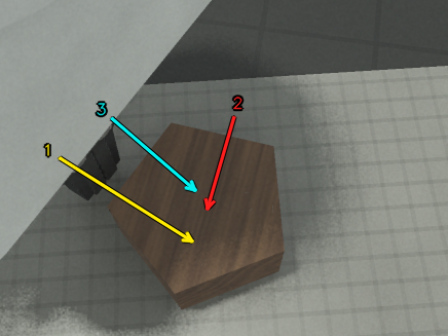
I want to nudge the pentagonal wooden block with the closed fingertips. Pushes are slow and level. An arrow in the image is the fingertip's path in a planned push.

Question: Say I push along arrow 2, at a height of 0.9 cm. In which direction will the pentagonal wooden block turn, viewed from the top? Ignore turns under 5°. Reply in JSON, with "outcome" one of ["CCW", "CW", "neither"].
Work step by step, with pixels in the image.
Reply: The push goes from [233, 117] to [207, 208].
In the image, it goes mostly down.
The center of mass is at [204, 214].
The push's line passes through the center of mass.
Pushing down, through the center of mass, slides it with almost no turn.
Answer: {"outcome": "neither"}
